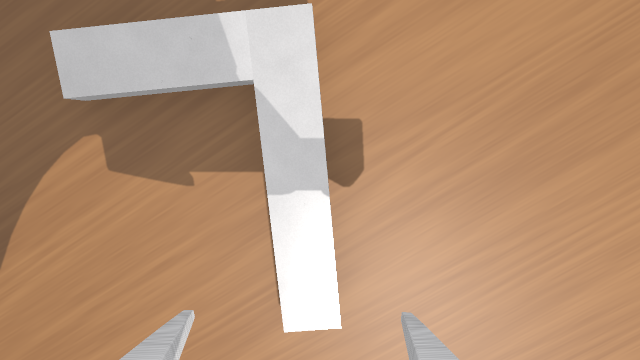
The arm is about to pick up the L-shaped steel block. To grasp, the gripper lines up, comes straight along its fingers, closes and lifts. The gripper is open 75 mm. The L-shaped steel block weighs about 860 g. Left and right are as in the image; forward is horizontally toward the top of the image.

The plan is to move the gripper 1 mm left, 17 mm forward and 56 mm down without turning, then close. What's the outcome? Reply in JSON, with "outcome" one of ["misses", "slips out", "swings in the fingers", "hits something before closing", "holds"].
{"outcome": "swings in the fingers"}
